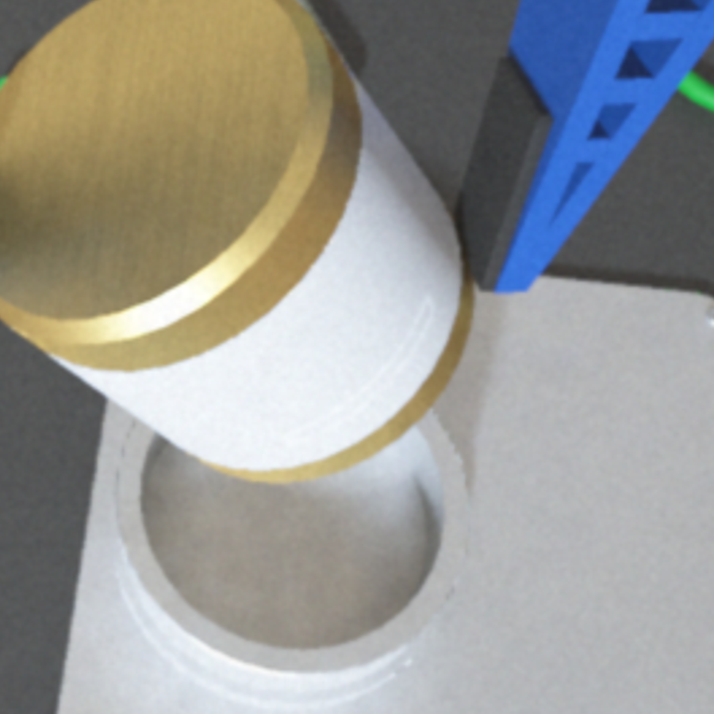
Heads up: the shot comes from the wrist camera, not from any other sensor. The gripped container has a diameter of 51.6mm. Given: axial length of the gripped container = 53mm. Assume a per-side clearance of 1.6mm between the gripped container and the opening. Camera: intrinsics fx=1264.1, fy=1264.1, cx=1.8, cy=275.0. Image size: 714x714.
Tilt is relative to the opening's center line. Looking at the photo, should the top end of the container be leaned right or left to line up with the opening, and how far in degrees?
Right, 28°
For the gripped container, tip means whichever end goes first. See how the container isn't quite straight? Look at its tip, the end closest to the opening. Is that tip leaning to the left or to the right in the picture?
Right
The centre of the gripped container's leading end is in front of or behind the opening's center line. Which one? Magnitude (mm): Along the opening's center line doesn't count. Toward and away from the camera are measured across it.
Behind, 10 mm
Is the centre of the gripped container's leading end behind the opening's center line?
Yes
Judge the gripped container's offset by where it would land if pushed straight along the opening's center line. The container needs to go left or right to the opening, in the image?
Right
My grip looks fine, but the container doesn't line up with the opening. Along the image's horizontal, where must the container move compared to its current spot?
To the right of it.
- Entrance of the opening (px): (289, 496)
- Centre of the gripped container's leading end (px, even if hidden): (302, 320)
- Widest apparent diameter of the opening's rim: 309 px
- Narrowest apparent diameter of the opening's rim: 285 px
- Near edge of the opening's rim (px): (253, 642)
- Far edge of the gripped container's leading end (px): (333, 179)
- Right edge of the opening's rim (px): (441, 539)
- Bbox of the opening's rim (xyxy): [140, 358, 443, 649]
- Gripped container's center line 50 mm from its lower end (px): (132, 151)
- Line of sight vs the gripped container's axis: 35 degrees
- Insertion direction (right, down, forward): [0.12, 0.43, 0.89]
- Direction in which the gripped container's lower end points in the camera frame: [0.57, 0.43, 0.70]
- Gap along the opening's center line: 56 mm
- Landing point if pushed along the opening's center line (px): (276, 437)
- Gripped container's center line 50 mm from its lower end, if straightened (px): (341, 144)
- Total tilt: 28 degrees
